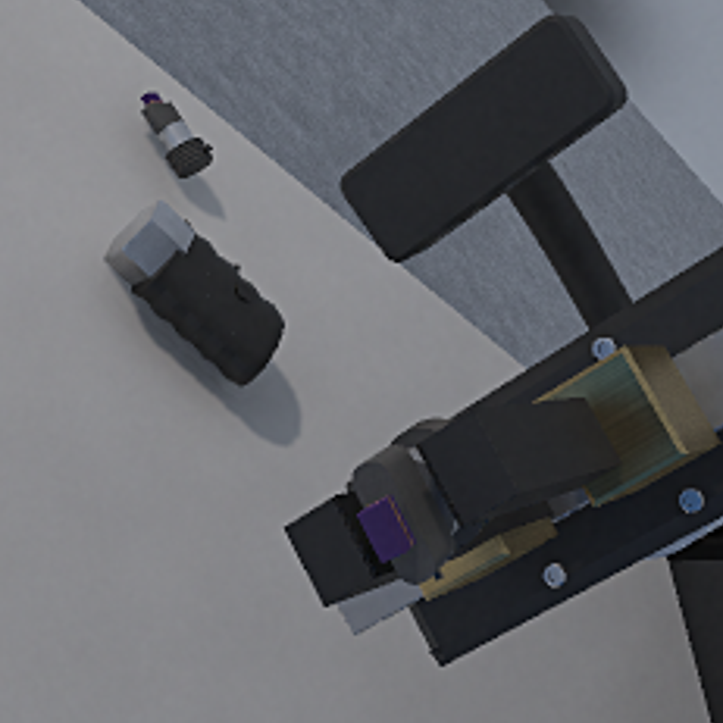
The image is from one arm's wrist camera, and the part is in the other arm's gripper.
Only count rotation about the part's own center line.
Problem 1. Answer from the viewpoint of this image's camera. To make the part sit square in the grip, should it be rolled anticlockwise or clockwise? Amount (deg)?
6 deg anticlockwise
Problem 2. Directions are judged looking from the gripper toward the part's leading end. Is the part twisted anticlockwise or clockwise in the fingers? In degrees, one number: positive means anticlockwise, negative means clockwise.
6
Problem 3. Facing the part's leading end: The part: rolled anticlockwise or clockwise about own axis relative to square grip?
Clockwise
